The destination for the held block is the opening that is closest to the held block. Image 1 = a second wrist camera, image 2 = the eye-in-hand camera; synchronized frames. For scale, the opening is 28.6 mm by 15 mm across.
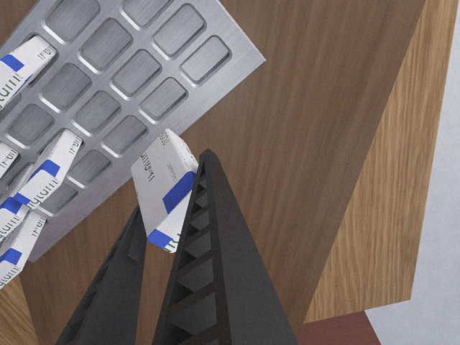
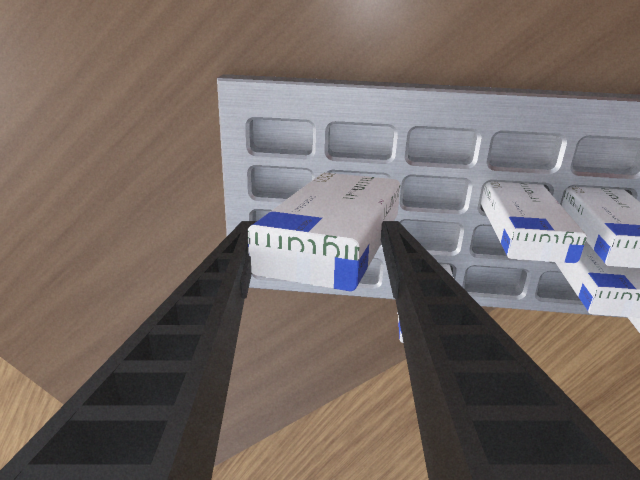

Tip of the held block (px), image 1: (158, 155)
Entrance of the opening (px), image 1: (163, 101)
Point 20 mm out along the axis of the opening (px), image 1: (161, 114)
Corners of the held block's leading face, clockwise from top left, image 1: (166, 127), (186, 143), (150, 182), (129, 168)
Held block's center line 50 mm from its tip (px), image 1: (182, 214)
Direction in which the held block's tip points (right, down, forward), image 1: [-0.34, -0.45, 0.83]
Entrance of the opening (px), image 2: (360, 143)
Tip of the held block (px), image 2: (358, 194)
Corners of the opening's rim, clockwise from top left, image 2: (328, 124), (394, 127), (391, 161), (327, 157)
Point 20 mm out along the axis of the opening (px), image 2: (359, 156)
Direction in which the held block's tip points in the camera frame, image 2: [0.31, -0.35, 0.88]
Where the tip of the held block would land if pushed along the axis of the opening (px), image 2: (362, 140)
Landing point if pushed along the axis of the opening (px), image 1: (163, 103)

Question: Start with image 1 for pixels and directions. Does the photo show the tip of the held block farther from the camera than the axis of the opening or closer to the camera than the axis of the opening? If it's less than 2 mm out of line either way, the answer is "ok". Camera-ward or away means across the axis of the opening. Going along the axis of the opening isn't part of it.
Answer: ok

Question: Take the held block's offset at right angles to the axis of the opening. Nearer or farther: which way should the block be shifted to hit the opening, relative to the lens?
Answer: Nearer

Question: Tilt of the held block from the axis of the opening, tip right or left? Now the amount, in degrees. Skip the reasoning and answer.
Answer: Left, 12°

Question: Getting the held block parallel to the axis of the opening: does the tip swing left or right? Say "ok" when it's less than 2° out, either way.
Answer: Right

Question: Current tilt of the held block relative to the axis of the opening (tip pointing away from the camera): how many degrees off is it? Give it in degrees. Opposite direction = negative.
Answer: 7

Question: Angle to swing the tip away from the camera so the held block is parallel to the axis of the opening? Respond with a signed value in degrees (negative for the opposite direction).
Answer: -7

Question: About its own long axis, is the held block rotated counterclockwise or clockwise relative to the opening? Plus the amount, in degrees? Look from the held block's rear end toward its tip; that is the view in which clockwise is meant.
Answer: Counterclockwise, 2°
